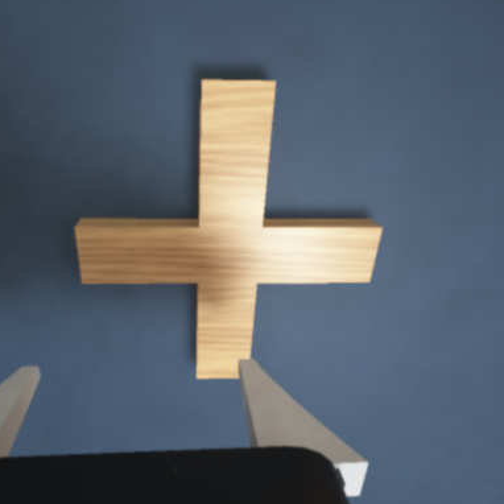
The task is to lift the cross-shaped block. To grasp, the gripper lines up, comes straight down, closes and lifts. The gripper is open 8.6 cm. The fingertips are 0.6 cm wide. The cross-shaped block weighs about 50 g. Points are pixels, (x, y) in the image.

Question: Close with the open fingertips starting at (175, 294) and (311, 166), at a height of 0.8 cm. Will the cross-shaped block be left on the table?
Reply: No
